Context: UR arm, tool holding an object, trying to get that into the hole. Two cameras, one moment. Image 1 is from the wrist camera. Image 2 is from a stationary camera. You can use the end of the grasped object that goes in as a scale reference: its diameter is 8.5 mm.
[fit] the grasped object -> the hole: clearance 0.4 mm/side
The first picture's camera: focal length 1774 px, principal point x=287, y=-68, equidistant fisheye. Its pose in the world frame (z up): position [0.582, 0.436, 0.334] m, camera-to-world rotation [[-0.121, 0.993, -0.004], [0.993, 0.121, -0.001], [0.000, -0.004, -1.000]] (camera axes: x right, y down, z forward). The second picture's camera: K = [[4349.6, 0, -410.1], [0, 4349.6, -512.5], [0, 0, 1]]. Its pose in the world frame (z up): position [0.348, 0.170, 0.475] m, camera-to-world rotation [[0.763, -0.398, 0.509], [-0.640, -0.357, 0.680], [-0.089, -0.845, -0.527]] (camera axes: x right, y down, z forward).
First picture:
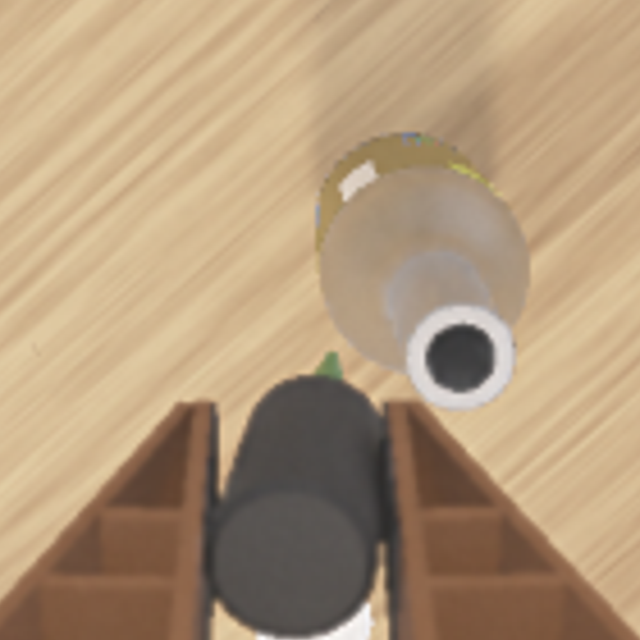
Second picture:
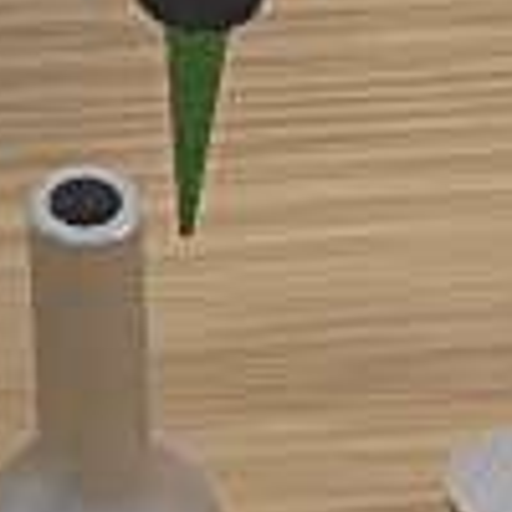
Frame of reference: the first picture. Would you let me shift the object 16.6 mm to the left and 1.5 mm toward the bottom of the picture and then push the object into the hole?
Not yet. That move goes the wrong way. Swing the object's rear end 4.0° to the right, pivoting on its leading end. Shift the object 16.6 mm to the right and 1.5 mm toward the bottom of the picture. Then push it straight in.
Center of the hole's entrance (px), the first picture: x=461, y=358
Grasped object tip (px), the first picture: x=332, y=357
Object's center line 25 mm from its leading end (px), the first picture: x=321, y=408
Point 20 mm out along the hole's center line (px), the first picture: x=477, y=397
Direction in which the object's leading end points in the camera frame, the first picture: [0.07, 0.01, 1.00]
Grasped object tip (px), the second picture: x=186, y=233
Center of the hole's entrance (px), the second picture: x=85, y=202
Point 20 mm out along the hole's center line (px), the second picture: x=80, y=76
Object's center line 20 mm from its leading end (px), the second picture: x=192, y=109
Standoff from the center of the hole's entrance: 5.1 mm
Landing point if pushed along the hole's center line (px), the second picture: x=186, y=264
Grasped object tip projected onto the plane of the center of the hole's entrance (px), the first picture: x=331, y=348
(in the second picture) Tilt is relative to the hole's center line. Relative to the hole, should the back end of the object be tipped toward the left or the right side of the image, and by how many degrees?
Toward the left side, 3.1 degrees
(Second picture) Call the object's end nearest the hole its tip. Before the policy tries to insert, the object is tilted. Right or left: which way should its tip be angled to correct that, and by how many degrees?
Right, 3.1 degrees
